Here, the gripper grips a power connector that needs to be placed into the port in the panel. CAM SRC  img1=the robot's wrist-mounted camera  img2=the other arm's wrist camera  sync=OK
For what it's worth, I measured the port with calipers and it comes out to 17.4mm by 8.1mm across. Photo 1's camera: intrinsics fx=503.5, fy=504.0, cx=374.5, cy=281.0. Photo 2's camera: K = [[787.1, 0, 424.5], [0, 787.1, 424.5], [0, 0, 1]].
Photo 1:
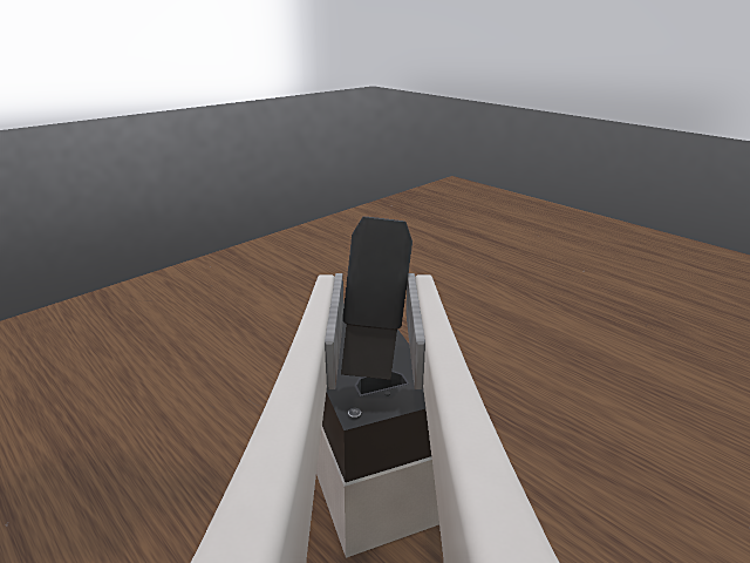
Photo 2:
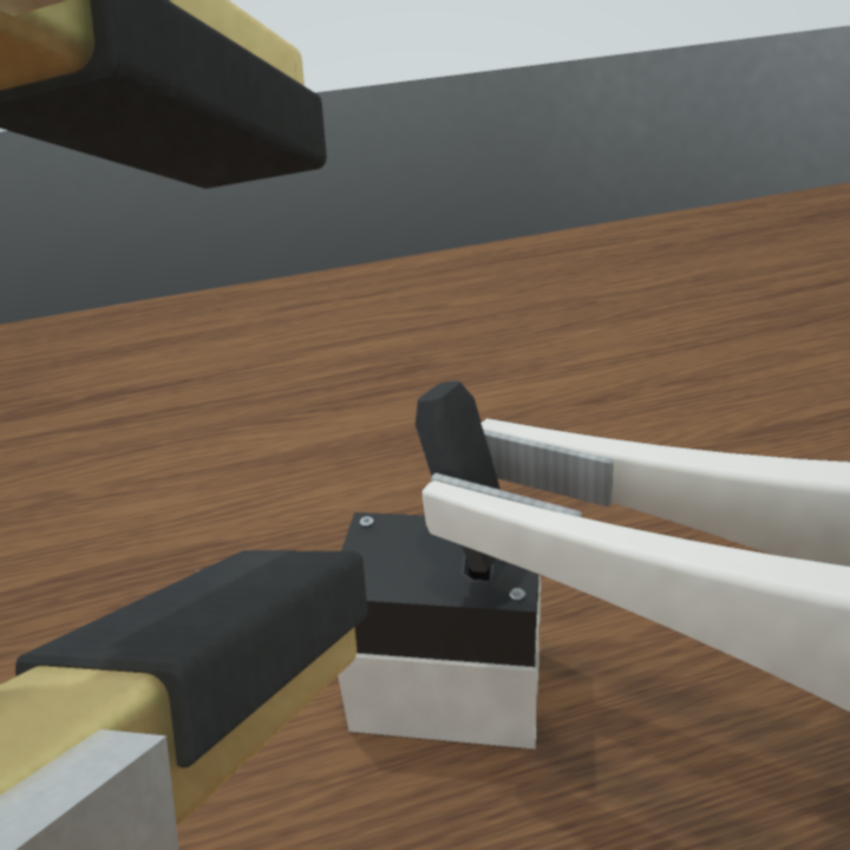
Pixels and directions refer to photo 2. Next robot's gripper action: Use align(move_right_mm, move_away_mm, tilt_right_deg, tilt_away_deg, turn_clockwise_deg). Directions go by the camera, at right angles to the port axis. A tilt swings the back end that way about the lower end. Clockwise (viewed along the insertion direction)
align(-3.0, 7.4, 13, -14, -21)
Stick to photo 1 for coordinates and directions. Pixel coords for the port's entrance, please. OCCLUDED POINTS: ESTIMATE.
(380, 381)
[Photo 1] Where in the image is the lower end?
(365, 373)
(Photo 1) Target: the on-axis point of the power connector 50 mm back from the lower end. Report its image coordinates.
(383, 227)
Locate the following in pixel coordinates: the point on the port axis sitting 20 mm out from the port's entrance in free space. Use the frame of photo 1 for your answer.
(381, 335)
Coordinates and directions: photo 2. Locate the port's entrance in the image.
(478, 559)
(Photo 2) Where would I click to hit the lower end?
(488, 556)
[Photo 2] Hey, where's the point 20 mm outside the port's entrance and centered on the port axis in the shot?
(476, 509)
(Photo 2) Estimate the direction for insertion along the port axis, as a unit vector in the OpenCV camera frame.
[0.07, 0.83, 0.56]
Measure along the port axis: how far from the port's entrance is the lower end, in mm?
8.6 mm
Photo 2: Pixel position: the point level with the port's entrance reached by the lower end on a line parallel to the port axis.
(489, 577)
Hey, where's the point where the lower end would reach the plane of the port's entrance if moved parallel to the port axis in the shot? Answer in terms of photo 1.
(365, 393)
